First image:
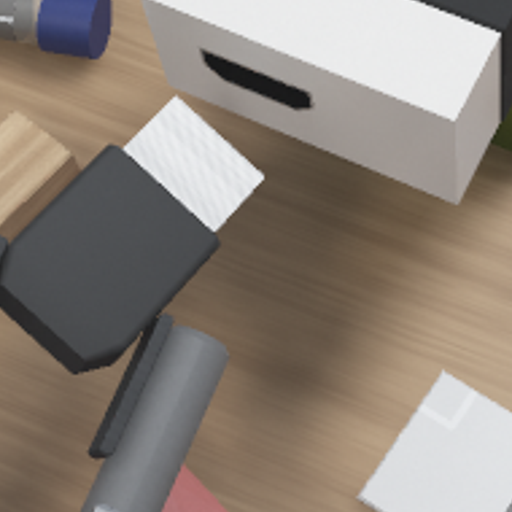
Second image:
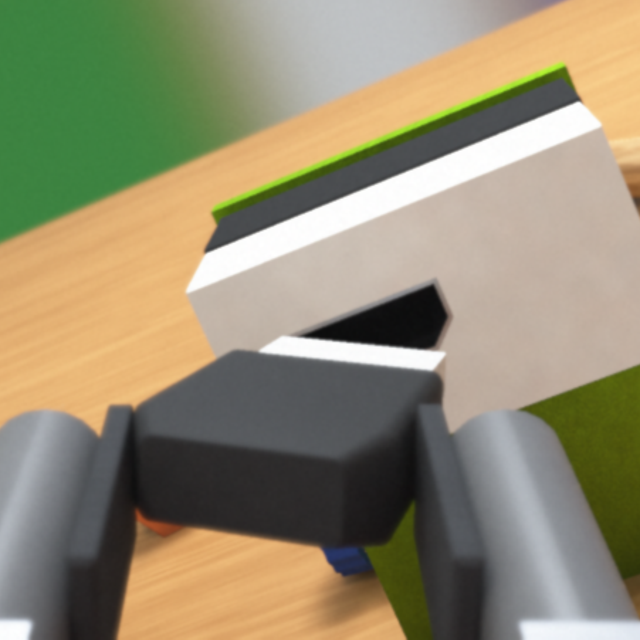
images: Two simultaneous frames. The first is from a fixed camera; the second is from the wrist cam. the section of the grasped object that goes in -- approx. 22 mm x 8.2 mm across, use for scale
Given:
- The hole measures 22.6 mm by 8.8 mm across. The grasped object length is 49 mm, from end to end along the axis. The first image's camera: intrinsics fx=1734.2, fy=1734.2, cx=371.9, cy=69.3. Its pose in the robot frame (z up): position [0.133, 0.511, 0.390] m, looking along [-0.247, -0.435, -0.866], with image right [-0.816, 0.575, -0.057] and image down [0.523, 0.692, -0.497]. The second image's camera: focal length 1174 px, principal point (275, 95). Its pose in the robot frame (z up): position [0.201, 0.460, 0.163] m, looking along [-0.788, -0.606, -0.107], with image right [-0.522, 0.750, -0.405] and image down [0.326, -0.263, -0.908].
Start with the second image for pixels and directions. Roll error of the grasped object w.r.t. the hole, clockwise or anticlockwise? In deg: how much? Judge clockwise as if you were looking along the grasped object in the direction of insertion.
Clockwise, 24 degrees
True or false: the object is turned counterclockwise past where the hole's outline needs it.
False
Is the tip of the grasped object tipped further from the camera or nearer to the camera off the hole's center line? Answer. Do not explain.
Further
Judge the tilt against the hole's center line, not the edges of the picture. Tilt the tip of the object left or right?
Left
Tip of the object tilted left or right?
Right
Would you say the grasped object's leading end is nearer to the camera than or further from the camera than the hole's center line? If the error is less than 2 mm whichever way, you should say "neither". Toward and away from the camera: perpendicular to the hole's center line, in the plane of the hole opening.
neither
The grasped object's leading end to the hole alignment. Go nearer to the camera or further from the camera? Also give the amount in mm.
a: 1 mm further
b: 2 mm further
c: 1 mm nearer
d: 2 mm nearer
a
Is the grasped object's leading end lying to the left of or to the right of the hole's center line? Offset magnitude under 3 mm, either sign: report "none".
none
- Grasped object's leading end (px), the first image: (213, 144)
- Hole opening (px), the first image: (257, 82)
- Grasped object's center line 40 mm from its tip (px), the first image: (73, 291)
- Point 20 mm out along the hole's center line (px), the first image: (206, 169)
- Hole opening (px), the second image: (373, 338)
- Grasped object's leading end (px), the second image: (361, 375)
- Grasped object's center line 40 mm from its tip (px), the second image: (269, 461)
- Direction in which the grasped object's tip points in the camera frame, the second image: [0.30, 0.02, 0.95]
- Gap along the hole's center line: 15 mm
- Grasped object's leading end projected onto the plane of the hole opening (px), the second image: (364, 333)
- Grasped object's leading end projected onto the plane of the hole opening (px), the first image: (252, 78)
